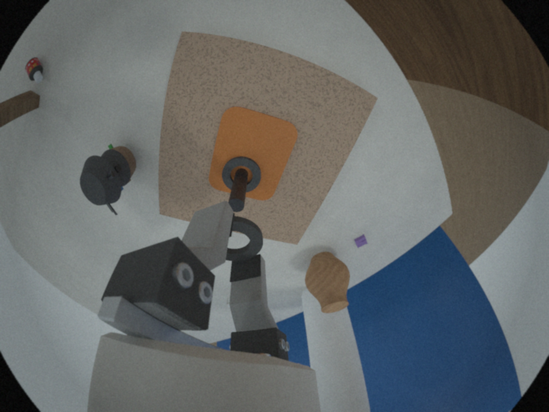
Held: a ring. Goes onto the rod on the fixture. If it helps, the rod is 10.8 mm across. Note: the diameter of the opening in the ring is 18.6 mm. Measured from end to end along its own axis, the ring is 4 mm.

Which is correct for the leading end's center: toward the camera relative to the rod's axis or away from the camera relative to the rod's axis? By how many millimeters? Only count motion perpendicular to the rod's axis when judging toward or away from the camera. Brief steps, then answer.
Leading end at (233, 237), rod at (236, 205)
Gap along the axis ≈ 25.7 mm
Pushed straight on, it lands at (237, 209)
Its miss has a component of 3.2 px away from the camera
Scale that way ≈ 1.23 px/mm
Offset = 3.2 / 1.23 = 2.6 mm
So: 2.6 mm away
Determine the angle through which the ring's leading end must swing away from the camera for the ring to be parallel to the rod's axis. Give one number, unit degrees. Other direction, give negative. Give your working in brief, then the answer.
If it were straight, the ring would be seen about 47° from end-on
It's seen about 47° from end-on
Its rear end leans 47 - 47 = 0°
So: 0
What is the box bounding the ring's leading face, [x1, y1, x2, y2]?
[204, 215, 262, 255]
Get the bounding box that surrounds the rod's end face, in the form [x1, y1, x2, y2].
[227, 198, 244, 212]
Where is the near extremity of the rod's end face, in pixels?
(237, 198)
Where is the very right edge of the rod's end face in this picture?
(244, 206)
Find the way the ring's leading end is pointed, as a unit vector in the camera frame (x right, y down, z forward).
[-0.11, -0.63, 0.77]
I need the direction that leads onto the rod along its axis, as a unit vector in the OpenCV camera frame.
[-0.06, -0.62, 0.78]
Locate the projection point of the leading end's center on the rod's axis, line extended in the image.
(231, 234)
